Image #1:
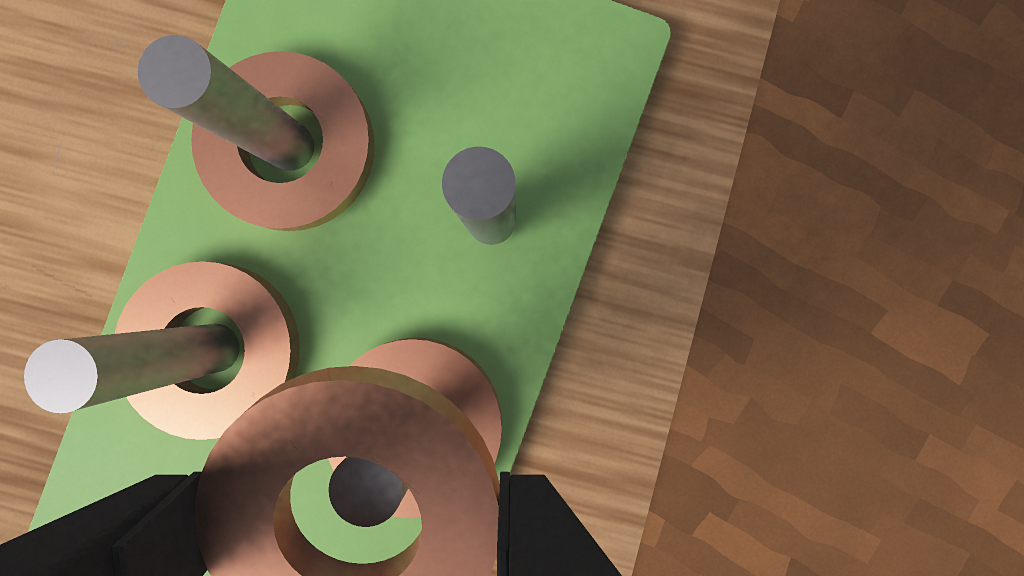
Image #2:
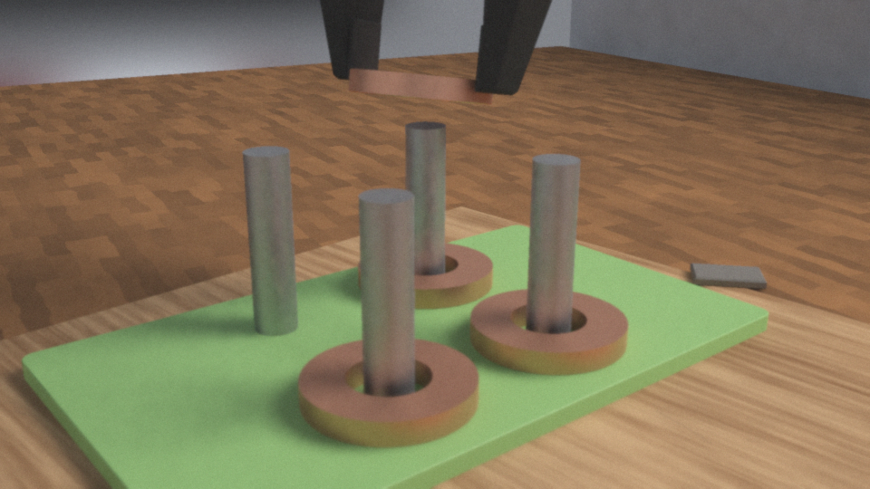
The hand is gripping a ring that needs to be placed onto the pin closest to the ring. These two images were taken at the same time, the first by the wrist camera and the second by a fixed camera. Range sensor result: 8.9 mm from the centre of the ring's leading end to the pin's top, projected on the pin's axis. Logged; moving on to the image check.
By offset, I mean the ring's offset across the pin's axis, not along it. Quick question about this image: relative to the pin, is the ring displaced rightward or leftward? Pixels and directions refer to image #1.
It's displaced rightward.
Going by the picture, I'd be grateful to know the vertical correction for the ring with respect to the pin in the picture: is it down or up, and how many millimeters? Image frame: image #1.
Down, 1.1 mm
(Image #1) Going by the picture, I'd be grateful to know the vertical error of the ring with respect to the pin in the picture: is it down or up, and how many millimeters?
Up, 1.1 mm
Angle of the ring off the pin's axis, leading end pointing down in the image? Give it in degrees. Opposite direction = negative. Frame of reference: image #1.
-11
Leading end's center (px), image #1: (359, 501)
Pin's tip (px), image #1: (365, 489)
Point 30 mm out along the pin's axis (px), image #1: (305, 568)
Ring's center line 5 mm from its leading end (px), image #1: (351, 518)
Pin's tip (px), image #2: (425, 125)
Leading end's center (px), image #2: (420, 97)
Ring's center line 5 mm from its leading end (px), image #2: (421, 82)
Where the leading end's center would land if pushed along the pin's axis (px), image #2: (420, 125)
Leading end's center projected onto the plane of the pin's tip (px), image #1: (372, 483)
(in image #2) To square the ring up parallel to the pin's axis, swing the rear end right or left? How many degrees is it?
Left, 5°
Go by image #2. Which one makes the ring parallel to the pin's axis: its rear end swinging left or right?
Left
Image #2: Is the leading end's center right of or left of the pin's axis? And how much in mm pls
Left, 1.7 mm
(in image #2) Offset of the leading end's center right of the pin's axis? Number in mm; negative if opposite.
-1.7
